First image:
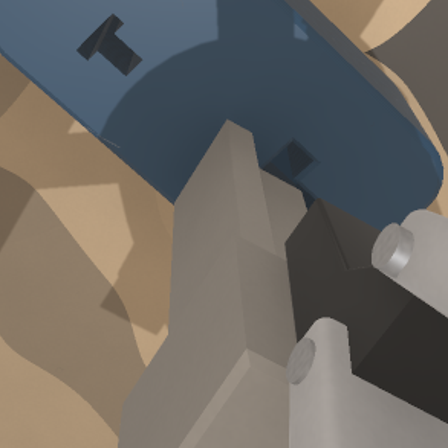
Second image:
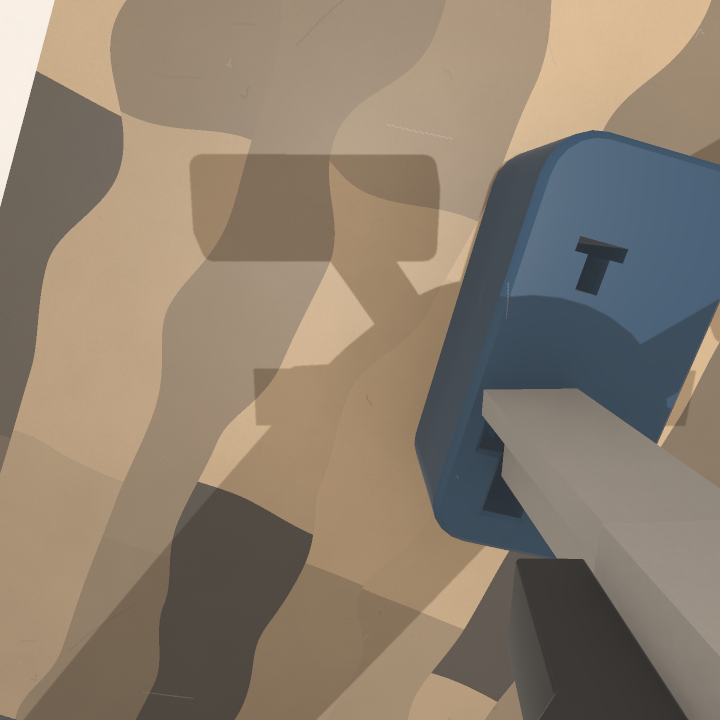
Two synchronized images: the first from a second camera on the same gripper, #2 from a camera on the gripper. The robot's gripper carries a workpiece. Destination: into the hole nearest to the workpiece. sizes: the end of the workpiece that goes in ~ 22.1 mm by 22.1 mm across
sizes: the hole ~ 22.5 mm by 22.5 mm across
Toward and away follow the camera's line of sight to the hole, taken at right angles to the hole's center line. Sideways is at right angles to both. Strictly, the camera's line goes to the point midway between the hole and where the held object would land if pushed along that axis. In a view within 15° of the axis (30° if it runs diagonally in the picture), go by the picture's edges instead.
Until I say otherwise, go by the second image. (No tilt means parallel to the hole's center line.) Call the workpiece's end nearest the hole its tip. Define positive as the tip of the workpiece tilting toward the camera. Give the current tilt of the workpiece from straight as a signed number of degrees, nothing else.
2.1
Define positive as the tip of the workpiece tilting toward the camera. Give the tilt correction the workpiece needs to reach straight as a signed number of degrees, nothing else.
-2.1
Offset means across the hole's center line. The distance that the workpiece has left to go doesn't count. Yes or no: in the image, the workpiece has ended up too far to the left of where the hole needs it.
No
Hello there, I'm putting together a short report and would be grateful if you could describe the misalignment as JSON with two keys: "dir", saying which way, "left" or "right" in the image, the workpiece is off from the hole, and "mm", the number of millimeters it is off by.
{"dir": "right", "mm": 7.8}
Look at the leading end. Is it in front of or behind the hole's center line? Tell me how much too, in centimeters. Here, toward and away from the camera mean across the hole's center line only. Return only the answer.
In front, 0.94 cm
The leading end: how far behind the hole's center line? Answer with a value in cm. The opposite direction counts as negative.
-0.94
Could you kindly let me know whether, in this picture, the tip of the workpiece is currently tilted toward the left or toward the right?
The tip is tilted toward the left.
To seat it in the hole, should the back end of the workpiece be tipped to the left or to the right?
left
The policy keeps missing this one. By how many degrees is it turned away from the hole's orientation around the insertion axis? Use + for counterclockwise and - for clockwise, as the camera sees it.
13.8°
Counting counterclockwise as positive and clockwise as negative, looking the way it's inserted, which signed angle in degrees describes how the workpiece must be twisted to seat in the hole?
-13.8°
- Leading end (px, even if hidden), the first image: (244, 183)
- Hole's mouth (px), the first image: (291, 210)
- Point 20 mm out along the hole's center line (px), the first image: (300, 262)
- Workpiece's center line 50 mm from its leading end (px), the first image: (265, 325)
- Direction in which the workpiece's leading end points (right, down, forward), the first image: [-0.01, -0.24, 0.97]
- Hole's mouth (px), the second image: (517, 477)
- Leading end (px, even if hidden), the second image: (524, 431)
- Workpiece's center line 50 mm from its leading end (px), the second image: (653, 573)
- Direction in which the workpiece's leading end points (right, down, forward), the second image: [-0.07, -0.28, 0.96]
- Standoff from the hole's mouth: 0.06 cm
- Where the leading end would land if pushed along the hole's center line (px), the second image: (523, 430)
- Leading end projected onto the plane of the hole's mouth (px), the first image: (244, 182)
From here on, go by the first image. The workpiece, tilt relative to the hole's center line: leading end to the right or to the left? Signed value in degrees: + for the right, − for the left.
-2.1
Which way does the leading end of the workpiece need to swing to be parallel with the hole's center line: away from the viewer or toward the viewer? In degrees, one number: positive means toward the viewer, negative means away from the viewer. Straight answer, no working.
1.7
